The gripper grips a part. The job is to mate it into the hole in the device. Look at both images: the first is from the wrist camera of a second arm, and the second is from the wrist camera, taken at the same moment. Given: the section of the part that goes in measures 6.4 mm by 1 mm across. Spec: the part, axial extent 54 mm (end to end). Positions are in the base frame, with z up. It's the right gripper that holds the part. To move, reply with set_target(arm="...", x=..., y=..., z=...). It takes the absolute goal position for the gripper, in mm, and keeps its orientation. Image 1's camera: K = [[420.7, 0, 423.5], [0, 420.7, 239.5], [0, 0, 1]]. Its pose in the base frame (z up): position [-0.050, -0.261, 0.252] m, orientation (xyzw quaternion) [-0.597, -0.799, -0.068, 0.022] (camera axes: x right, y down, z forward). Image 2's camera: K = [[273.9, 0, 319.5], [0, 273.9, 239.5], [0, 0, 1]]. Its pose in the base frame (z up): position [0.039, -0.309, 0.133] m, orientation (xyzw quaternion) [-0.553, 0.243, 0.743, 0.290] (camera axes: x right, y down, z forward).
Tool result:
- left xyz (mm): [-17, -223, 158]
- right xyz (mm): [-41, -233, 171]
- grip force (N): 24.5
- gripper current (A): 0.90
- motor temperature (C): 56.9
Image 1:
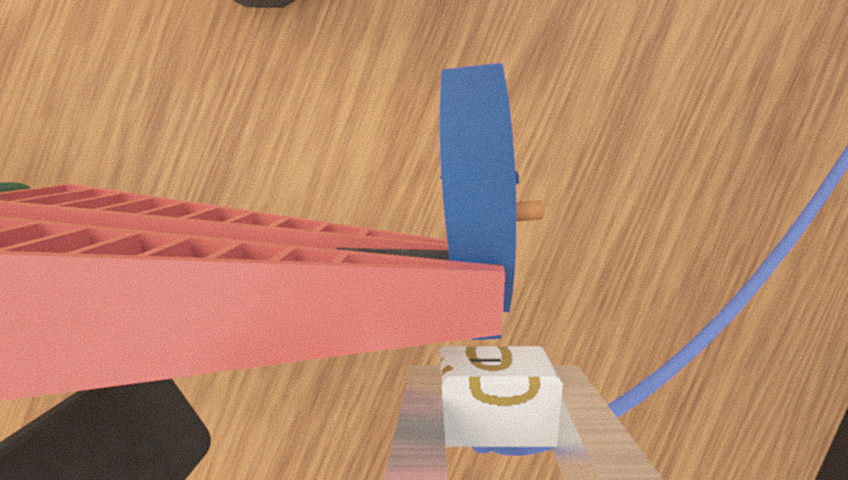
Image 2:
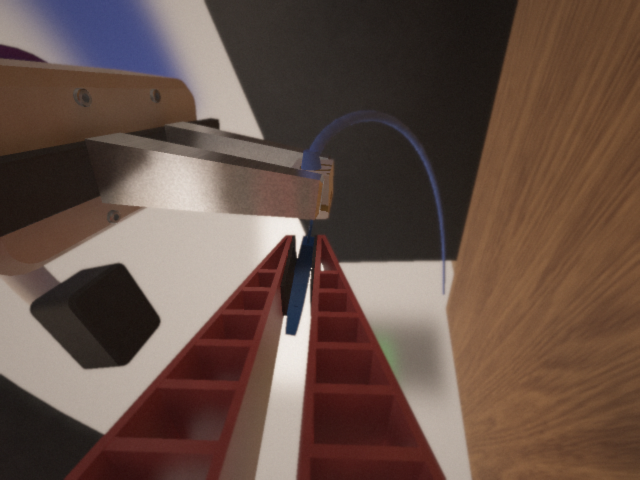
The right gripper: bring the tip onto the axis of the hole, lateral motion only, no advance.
set_target(arm="right", x=-41, y=-233, z=171)
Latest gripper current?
0.90 A
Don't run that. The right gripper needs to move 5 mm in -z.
set_target(arm="right", x=-41, y=-233, z=166)
